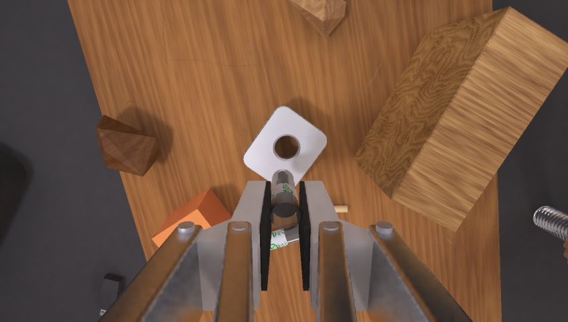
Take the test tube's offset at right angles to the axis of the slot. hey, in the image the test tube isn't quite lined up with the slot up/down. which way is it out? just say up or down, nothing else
down
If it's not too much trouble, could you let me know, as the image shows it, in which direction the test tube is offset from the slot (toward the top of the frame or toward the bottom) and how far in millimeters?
Toward the bottom of the frame, 12.2 mm
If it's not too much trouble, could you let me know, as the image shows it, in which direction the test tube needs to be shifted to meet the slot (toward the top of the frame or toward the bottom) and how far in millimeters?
Toward the top of the frame, 12.2 mm
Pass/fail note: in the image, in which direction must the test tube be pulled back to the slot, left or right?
Right
